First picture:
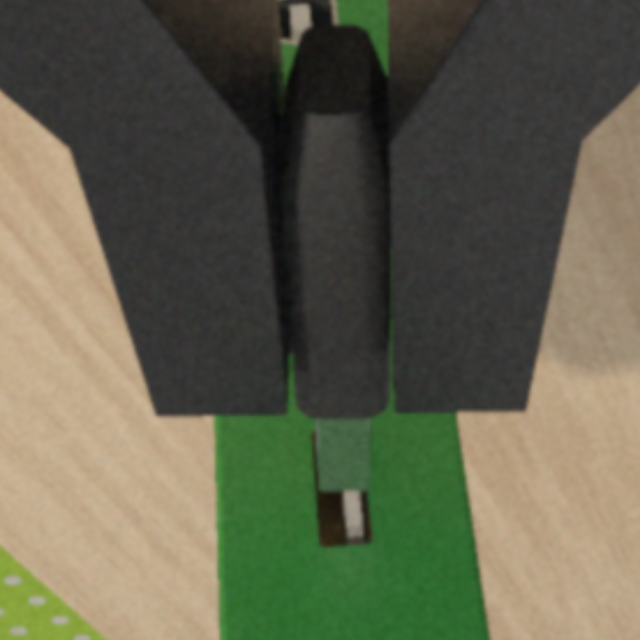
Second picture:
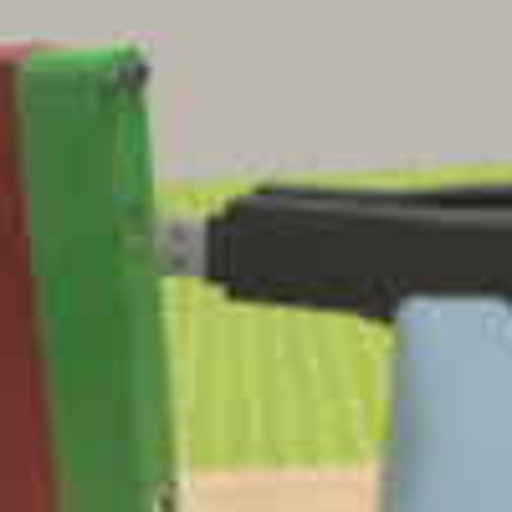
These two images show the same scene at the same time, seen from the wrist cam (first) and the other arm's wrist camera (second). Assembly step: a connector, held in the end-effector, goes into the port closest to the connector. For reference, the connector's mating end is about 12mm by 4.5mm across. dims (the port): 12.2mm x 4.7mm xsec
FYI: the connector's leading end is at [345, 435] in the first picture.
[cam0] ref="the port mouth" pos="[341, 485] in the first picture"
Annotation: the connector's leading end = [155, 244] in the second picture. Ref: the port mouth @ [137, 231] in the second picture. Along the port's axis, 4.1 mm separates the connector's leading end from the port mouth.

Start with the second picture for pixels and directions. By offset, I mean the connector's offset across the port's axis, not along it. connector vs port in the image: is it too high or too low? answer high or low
low

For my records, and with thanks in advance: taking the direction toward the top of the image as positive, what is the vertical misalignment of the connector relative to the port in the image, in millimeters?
-2.7 mm

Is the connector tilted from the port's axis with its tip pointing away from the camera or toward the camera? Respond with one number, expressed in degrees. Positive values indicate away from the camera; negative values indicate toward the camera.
+0.2

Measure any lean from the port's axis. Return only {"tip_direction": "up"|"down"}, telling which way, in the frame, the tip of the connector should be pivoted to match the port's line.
{"tip_direction": "down"}

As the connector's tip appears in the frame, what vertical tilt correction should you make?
Tip tilted down

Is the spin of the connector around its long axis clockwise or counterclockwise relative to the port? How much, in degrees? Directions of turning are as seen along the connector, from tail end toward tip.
4.9 degrees clockwise

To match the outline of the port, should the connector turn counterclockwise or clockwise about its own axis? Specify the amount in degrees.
4.9 degrees counterclockwise
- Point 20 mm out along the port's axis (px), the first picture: [332, 353]
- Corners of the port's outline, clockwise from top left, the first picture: [310, 431], [361, 426], [373, 543], [319, 548]
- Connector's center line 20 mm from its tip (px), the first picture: [341, 287]
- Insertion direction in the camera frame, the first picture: [0.01, 0.65, 0.76]
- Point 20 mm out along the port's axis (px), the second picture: [228, 233]
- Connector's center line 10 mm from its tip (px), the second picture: [200, 247]
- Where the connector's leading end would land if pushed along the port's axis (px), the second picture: [137, 244]
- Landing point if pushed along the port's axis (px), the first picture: [347, 460]
